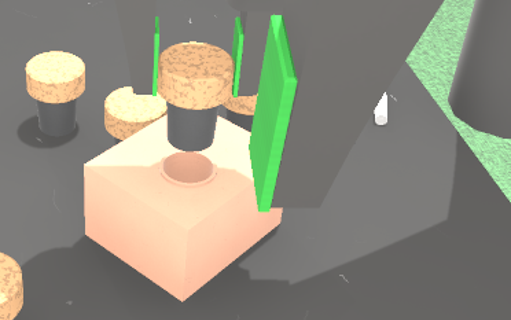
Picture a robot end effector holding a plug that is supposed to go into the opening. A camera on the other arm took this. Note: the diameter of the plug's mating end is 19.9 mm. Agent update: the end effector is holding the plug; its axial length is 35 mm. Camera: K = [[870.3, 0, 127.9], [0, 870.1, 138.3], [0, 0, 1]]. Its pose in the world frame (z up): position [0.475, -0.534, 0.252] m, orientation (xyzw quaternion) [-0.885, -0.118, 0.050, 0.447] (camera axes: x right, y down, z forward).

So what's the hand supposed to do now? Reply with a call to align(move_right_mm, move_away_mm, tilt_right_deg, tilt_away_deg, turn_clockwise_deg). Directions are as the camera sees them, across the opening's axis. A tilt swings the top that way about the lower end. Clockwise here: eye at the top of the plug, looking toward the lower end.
align(0.0, 0.0, 0, 0, 0)

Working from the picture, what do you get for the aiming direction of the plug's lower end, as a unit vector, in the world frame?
[0.00, 0.00, -1.00]

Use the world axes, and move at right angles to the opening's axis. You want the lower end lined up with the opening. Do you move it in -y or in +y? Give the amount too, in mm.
0.0 mm

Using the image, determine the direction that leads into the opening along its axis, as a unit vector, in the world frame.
[0.00, 0.00, -1.00]

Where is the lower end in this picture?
(190, 137)

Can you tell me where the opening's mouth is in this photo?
(188, 166)

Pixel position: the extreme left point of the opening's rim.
(162, 164)

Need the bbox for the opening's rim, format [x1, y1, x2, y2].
[162, 151, 213, 182]

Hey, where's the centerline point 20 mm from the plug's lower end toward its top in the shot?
(193, 94)

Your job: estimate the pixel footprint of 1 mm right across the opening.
2.5

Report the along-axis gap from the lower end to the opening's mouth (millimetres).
14.2

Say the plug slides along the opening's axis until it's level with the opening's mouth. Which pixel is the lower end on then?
(188, 166)

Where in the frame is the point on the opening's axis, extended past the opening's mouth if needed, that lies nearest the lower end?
(190, 138)

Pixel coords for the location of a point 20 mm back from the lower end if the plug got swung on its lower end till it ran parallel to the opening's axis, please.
(193, 94)

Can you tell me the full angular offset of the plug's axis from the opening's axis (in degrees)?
0
